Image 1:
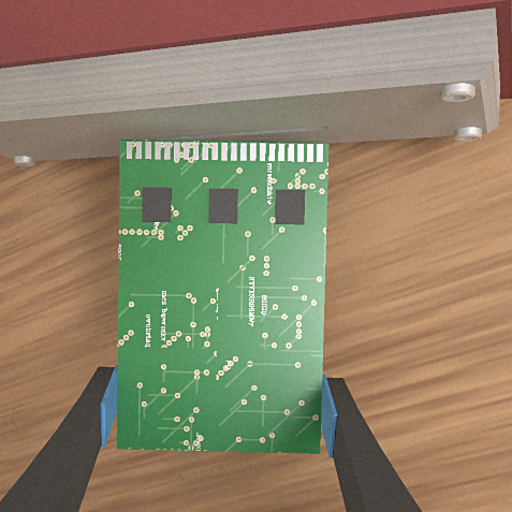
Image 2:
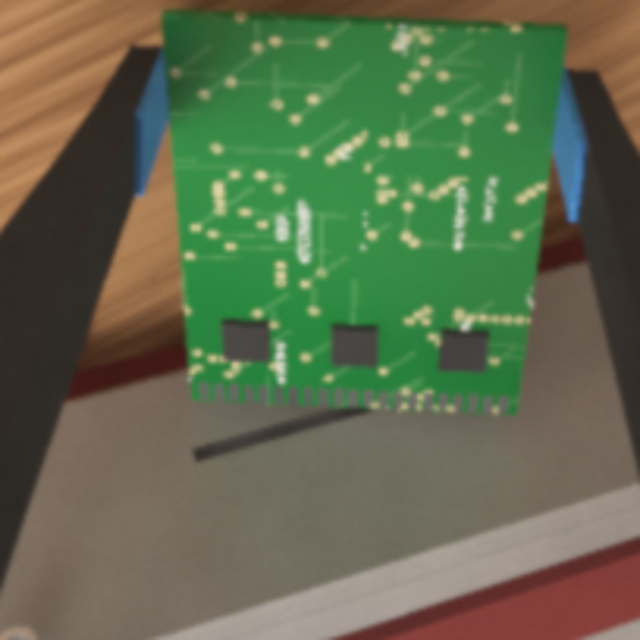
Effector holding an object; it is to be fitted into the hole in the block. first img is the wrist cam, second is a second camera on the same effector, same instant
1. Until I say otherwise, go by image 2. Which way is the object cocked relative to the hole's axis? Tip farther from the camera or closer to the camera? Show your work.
If it were straight, the object would be seen about 33° from end-on
It's seen about 37° from end-on
Its back end leans 37 - 33 = 4° farther from the camera, so its tip points closer to the camera
=> Closer

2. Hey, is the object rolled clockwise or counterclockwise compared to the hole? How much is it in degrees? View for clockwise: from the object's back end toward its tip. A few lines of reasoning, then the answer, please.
Across its tip, its midline runs from (194, 396) to (514, 411)
Matched to the hole, that would run from (198, 447) to (500, 362)
So it's rolled about 22° clockwise
=> 22° clockwise

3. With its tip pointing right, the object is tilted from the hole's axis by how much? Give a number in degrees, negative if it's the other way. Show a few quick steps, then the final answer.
Tip at (353, 403)
50 mm back along its center line: (360, 129)
If it were straight, that would be at (366, 148)
The difference has a component of 6.9 px left
At about 8.8 px/mm, that's 6.9 / 8.8 = 0.8 mm
Its back end leans asin(0.8 / 50) = 1° that way, so its tip points right
=> 1

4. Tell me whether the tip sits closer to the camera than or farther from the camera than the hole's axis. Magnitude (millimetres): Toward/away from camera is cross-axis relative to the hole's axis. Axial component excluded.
0.0 mm
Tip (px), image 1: (224, 141)
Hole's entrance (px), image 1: (224, 134)
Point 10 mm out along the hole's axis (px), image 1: (223, 182)
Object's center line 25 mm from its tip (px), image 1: (221, 260)
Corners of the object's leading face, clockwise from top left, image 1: (121, 139), (327, 142), (326, 143), (122, 140)
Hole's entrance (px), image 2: (352, 409)
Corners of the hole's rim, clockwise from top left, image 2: (191, 448), (498, 360), (505, 372), (195, 462)
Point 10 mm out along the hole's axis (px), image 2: (354, 366)
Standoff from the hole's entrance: 1.5 mm
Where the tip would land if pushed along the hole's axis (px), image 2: (353, 409)
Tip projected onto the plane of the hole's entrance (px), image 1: (224, 134)
